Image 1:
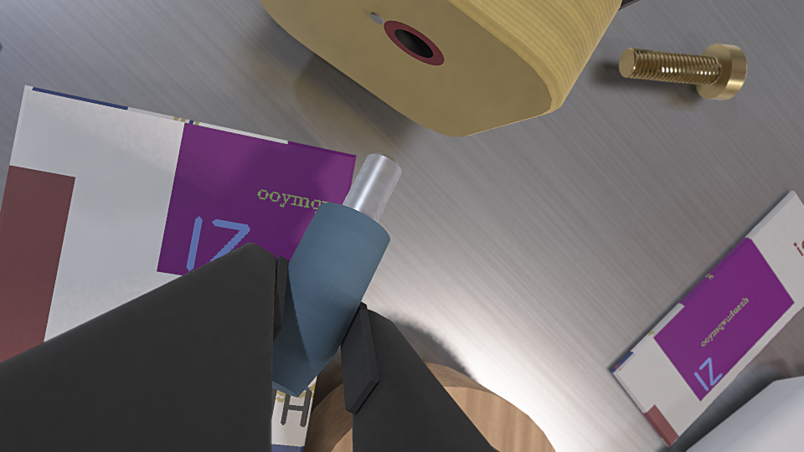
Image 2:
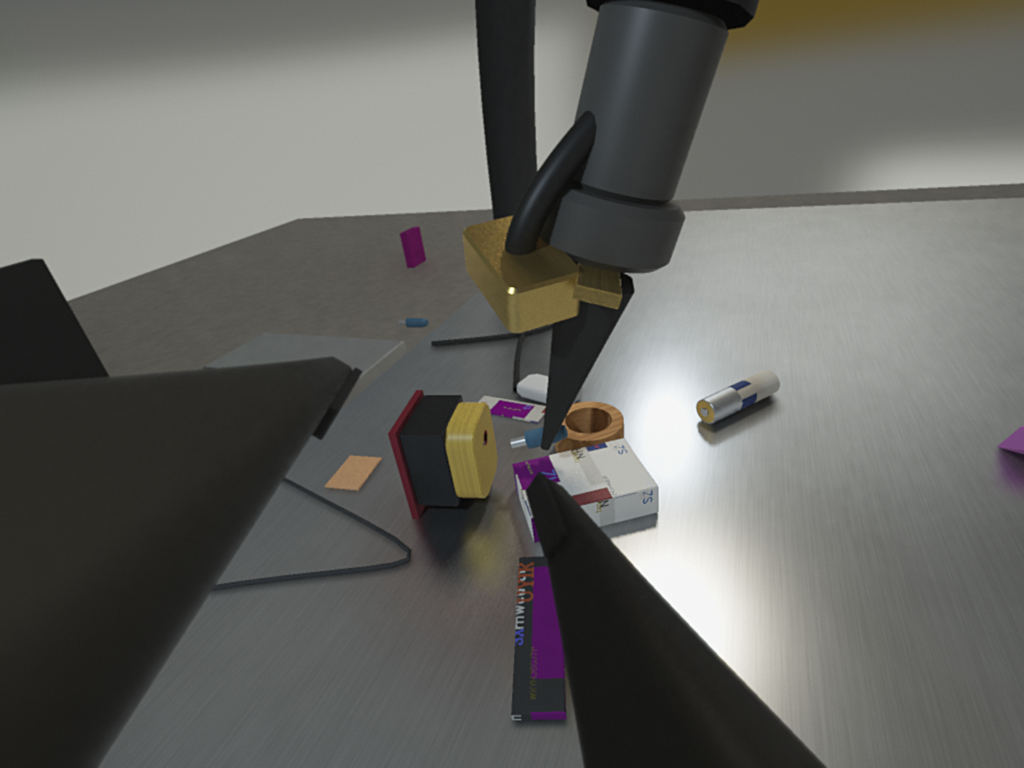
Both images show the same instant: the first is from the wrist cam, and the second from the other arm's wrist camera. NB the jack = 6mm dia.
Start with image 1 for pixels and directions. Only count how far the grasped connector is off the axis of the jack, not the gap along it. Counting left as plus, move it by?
5 mm
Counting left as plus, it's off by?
-5 mm
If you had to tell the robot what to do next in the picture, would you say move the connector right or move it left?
I'd say move it left.
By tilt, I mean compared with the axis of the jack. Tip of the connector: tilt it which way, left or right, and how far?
4° to the right
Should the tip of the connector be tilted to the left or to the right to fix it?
The tip should be tilted to the right.
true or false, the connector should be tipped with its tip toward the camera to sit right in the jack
true
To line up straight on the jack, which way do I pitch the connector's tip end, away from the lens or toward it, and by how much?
Toward the lens, 14°
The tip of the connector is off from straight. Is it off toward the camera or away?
away
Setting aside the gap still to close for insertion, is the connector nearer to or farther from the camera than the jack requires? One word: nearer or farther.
farther
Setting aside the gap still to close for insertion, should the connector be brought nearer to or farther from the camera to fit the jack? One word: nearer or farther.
nearer
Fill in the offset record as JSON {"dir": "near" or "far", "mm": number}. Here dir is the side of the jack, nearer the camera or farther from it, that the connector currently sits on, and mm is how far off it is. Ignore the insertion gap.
{"dir": "far", "mm": 11}
